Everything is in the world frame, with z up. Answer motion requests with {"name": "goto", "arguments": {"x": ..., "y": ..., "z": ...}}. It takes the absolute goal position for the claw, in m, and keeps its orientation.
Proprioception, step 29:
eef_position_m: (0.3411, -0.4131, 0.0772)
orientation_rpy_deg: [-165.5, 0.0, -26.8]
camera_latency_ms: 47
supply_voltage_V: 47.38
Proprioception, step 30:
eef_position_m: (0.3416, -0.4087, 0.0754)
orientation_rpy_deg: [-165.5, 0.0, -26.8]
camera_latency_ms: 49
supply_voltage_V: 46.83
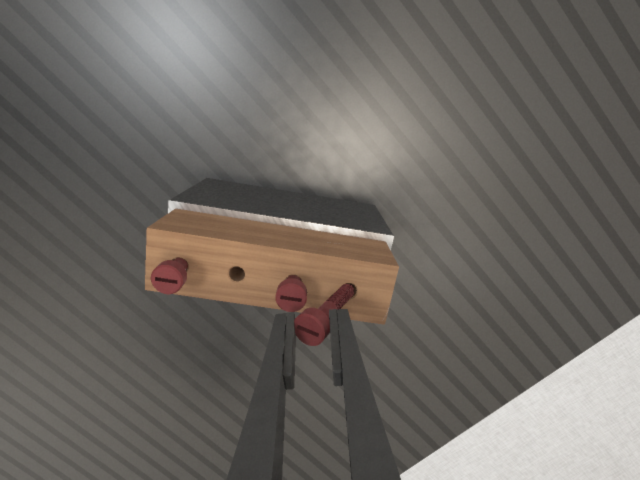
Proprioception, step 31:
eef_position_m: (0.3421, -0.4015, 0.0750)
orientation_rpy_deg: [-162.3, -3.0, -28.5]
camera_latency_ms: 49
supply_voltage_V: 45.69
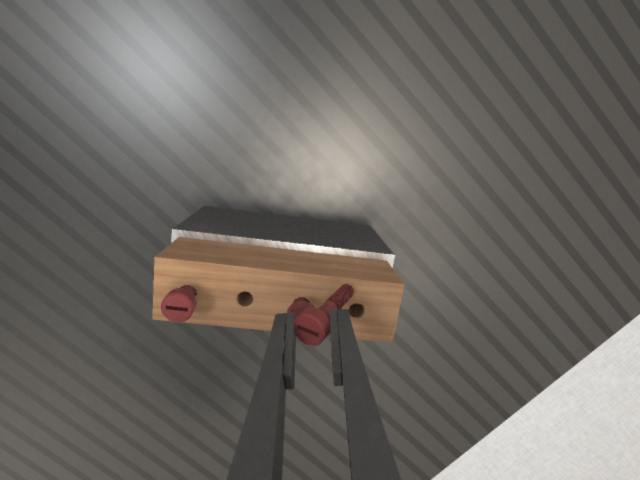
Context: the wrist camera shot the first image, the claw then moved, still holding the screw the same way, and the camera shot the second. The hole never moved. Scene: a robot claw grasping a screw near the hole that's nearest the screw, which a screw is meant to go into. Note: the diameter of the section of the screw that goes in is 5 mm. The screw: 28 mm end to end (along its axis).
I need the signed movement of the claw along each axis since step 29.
(0.0010, 0.0116, -0.0022)
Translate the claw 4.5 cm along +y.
{"name": "goto", "arguments": {"x": 0.3421, "y": -0.3565, "z": 0.0750}}
